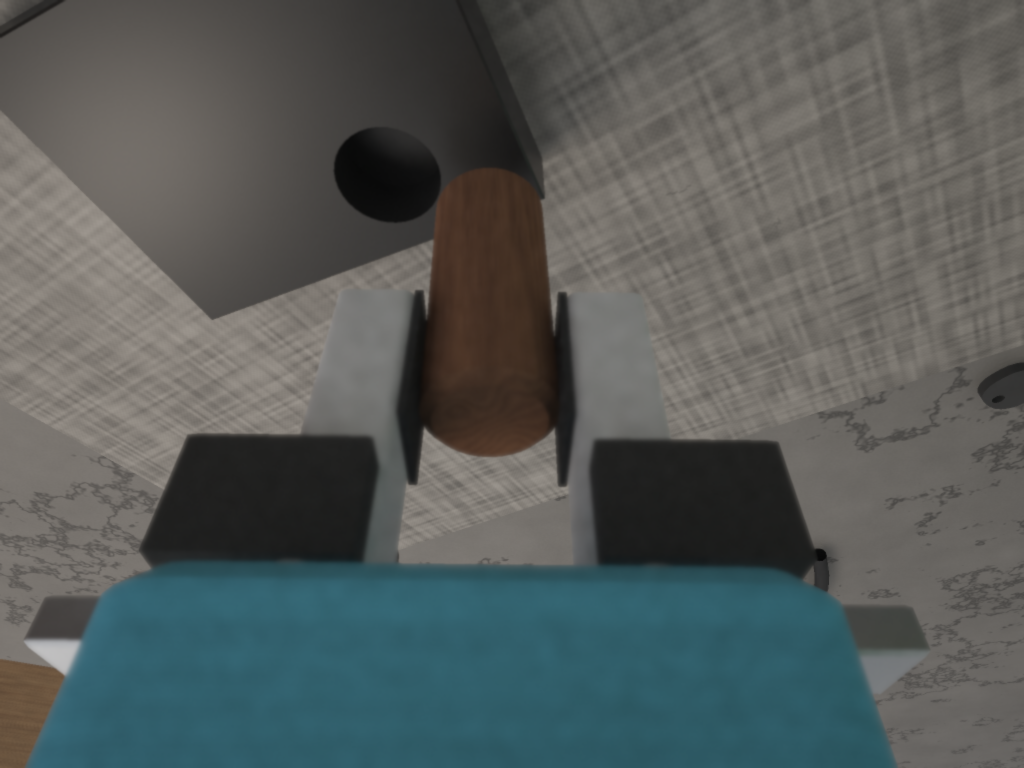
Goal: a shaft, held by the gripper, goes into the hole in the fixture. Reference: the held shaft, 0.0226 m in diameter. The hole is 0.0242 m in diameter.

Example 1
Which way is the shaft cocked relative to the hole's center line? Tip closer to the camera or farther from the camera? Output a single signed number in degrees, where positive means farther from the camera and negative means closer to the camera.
-1

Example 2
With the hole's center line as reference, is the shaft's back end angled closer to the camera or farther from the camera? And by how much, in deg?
Farther, 1 deg

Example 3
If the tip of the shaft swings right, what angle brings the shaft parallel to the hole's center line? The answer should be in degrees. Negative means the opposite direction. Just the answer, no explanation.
1
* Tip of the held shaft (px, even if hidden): [489, 210]
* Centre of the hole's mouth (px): [387, 177]
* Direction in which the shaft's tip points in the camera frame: [-0.02, -0.75, 0.66]
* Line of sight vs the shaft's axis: 34 deg
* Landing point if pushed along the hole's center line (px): [490, 178]
